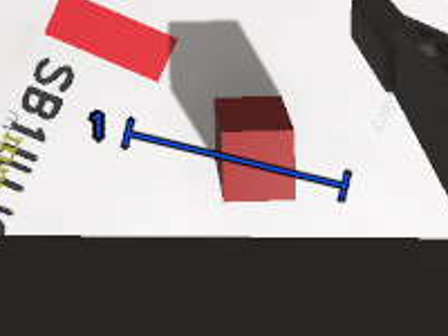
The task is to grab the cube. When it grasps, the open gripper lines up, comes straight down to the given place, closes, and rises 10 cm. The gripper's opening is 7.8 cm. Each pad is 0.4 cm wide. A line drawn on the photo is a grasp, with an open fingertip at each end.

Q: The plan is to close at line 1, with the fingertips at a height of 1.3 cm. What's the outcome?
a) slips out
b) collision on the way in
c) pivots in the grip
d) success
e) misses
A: d
